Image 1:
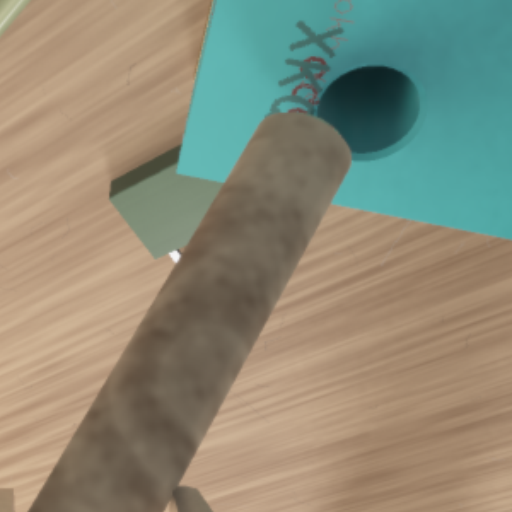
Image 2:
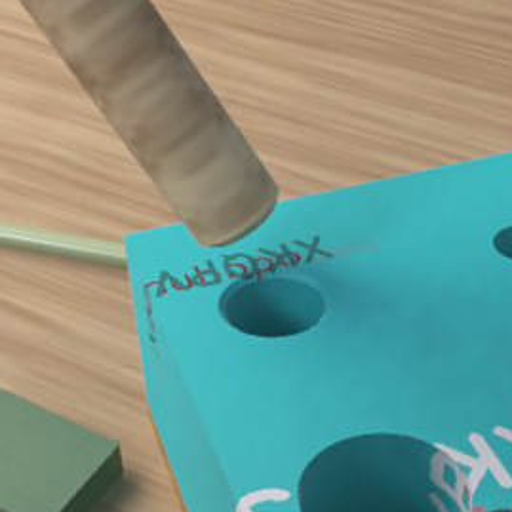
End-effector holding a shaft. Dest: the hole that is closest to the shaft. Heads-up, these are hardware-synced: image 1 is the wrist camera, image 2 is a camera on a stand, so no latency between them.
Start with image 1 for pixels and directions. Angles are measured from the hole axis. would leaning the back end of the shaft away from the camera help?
no

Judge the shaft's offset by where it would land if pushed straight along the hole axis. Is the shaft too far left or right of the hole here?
left

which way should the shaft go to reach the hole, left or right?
right

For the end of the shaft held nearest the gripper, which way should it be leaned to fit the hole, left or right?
right

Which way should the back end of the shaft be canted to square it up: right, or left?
It should be canted right.

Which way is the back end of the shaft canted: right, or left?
It's canted left.
